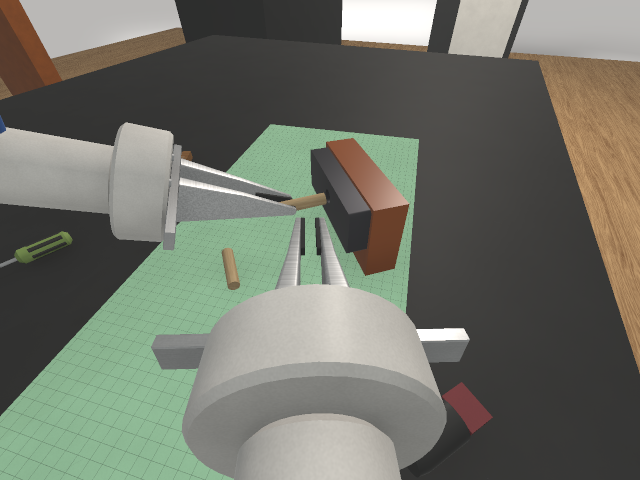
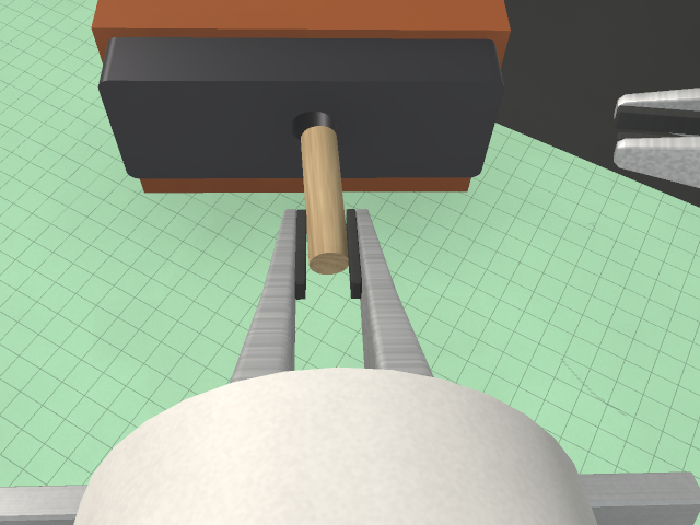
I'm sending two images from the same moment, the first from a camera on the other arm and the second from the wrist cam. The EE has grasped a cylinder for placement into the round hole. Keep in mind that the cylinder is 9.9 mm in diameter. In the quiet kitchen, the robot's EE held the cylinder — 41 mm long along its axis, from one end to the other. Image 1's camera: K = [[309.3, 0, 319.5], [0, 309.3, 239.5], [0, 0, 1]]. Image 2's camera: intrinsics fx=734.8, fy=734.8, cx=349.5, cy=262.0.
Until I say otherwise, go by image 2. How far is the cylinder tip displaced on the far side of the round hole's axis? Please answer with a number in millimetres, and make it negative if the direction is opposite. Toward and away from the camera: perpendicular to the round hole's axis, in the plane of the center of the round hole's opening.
0.4

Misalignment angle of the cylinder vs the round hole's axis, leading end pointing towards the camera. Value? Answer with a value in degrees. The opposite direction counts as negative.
0.1

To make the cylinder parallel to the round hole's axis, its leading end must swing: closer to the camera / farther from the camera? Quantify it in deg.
Farther, 0.1 degrees

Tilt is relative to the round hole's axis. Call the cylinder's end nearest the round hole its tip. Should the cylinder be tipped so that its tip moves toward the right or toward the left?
Its tip should move toward the right.

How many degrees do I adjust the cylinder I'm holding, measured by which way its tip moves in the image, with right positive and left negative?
3.1°
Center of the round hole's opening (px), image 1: (327, 196)
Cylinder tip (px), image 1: (324, 198)
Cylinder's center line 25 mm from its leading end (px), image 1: (295, 204)
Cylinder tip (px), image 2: (318, 138)
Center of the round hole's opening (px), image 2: (313, 127)
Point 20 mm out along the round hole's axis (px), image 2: (314, 184)
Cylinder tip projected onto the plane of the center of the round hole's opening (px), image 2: (318, 128)
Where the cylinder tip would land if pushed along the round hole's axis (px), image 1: (328, 197)

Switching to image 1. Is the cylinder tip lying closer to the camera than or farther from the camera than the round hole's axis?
Closer

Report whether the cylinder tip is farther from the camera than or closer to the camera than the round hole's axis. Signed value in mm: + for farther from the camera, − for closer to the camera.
-0.9
